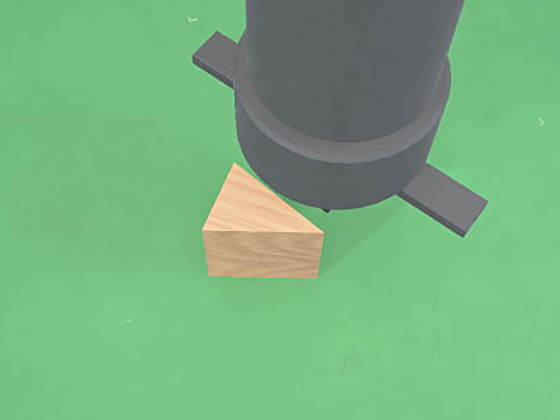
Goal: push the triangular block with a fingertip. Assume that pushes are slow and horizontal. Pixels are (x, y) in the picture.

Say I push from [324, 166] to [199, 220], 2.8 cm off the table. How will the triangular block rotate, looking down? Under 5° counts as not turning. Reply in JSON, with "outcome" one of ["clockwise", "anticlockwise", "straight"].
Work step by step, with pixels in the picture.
In the picture, it goes mostly left.
The center of mass is at [253, 233]. Projected to the push's height, it's at [253, 226].
The push's line passes above the center of mass.
Pushing left, above the center of mass, turns it counterclockwise.
Answer: {"outcome": "anticlockwise"}
